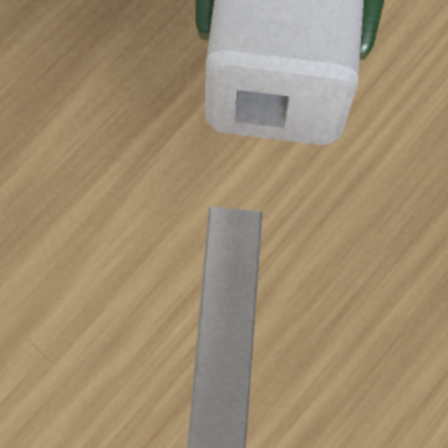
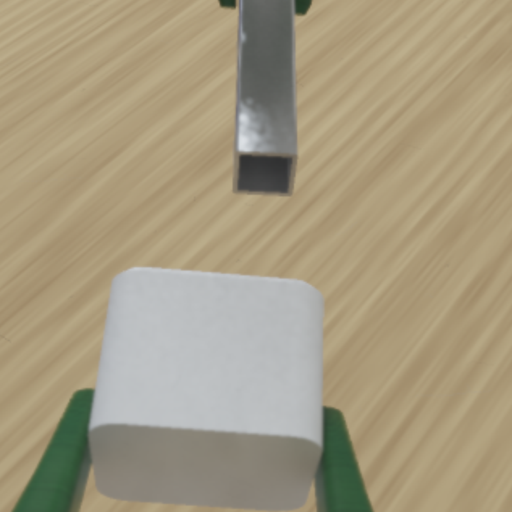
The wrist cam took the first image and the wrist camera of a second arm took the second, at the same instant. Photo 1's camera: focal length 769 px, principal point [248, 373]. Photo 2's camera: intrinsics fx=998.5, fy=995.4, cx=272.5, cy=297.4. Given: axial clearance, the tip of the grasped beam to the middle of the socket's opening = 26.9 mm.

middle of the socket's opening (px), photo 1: [261, 109]
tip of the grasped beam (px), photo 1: [234, 220]
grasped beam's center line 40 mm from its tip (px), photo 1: [217, 428]
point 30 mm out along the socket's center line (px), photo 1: [246, 242]
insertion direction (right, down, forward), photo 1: [0.10, -0.95, 0.30]
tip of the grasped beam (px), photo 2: [264, 174]
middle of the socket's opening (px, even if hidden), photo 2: [237, 321]
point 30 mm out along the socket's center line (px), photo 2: [247, 167]
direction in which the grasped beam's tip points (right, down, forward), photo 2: [0.00, 0.80, -0.60]
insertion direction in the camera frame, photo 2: [-0.04, 0.83, -0.55]
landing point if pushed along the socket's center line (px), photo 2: [256, 314]
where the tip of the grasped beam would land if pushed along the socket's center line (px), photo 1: [248, 100]
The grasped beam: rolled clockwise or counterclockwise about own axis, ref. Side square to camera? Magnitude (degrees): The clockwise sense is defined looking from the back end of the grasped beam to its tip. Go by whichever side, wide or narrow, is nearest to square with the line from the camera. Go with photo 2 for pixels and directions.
counterclockwise, 4°
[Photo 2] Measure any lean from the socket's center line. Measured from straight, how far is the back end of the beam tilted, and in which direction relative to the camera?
3°, away from the camera
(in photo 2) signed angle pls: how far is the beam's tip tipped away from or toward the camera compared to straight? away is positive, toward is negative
-3°
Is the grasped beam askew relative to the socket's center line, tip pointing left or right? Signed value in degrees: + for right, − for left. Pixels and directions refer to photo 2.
2
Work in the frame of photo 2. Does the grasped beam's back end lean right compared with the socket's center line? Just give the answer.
no
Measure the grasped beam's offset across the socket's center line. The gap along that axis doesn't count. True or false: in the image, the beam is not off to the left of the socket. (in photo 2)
True
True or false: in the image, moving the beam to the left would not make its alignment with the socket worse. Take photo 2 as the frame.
True
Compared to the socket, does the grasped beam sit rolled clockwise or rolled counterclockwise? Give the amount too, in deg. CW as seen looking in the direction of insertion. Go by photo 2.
clockwise, 1°
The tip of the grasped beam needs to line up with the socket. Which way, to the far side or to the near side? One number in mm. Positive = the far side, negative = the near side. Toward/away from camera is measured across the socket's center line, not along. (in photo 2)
2.1
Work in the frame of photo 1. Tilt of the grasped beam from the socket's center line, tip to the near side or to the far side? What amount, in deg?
near side, 3°
